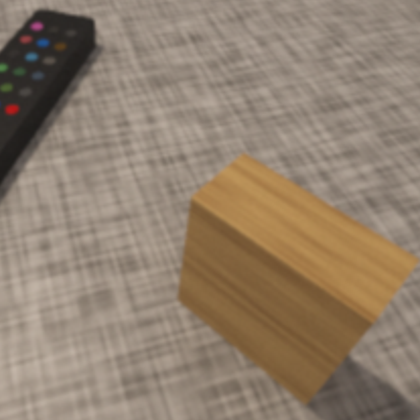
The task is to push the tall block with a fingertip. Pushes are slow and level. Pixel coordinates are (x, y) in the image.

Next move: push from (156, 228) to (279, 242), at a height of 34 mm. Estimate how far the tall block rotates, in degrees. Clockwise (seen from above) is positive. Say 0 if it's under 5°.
30
